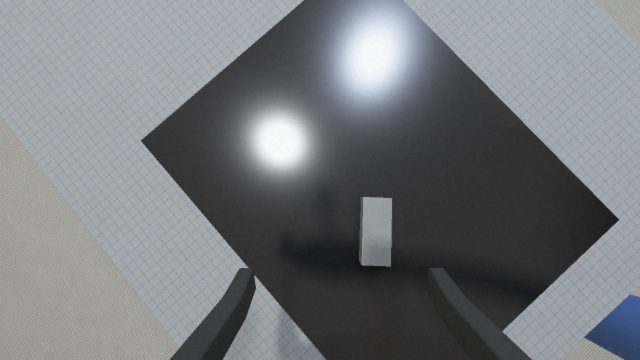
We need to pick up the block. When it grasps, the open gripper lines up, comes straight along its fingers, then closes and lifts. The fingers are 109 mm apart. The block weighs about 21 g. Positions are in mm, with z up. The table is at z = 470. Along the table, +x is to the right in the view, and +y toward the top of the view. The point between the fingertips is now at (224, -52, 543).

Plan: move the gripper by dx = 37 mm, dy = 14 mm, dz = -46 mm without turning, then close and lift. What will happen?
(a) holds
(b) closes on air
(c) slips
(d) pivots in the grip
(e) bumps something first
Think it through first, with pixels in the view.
Open fingertips: (315, 242) and (446, 242)
Their height above the table: 27 mm
Way in: clear.
Between the pads: nothing. They close 9 mm short of it.
Answer: b

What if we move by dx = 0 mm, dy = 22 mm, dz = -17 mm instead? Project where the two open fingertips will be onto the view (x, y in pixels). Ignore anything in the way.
(262, 239) and (415, 238)
